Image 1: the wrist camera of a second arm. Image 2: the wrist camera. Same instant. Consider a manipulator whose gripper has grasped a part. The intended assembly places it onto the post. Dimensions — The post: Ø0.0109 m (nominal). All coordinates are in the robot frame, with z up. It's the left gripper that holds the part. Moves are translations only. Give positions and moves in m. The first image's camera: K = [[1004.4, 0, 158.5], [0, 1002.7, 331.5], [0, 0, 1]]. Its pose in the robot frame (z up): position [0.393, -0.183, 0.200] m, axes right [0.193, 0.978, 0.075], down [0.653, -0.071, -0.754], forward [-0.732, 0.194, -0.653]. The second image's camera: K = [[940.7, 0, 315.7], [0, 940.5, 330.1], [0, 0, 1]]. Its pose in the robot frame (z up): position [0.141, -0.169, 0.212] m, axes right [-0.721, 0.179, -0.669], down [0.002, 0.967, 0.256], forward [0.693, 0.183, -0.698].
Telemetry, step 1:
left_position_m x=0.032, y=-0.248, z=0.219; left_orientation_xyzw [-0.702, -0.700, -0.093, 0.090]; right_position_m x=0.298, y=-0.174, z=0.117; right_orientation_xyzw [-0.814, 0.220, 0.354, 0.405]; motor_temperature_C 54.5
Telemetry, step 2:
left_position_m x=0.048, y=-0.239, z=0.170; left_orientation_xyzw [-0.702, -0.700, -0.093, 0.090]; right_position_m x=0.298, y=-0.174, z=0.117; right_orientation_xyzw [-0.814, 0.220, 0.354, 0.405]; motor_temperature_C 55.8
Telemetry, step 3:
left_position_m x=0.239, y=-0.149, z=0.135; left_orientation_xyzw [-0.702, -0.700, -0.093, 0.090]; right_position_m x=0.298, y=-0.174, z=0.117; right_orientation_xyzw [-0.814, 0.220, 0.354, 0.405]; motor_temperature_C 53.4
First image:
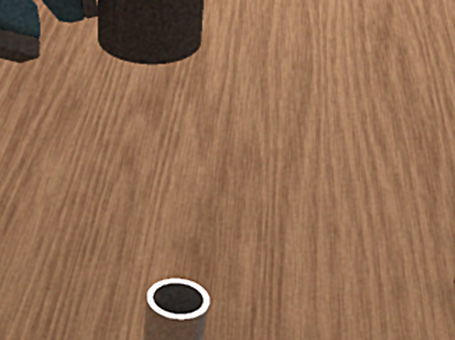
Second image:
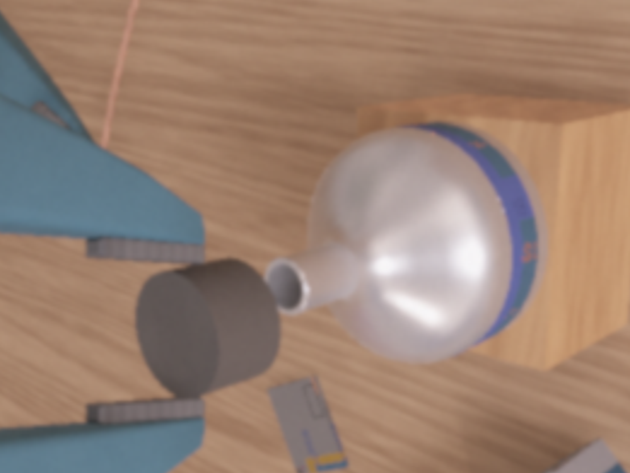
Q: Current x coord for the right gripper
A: 0.298 m
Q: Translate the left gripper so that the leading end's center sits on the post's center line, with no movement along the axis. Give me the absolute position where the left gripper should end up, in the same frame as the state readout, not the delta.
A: x=0.265, y=-0.146, z=0.135
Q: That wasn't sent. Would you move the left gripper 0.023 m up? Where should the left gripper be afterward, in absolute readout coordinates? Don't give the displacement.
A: x=0.239, y=-0.149, z=0.158
